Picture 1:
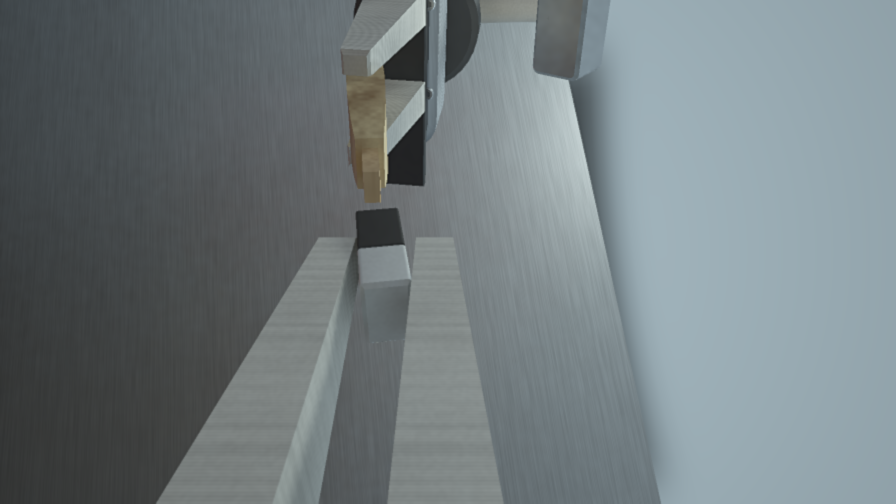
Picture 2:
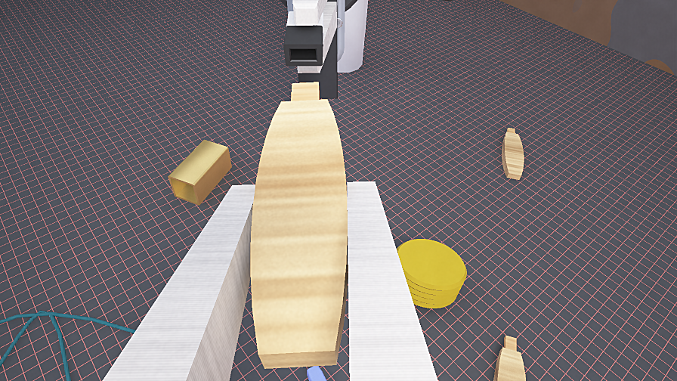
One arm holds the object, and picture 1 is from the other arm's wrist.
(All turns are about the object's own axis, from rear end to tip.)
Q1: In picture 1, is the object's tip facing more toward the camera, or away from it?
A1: toward
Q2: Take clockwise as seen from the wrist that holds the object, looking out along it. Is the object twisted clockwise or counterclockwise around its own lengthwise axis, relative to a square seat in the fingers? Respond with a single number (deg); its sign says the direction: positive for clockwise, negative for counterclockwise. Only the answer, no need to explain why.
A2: 0
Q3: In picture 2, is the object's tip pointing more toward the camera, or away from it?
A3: away
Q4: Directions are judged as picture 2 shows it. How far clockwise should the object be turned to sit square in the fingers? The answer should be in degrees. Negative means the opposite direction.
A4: 0
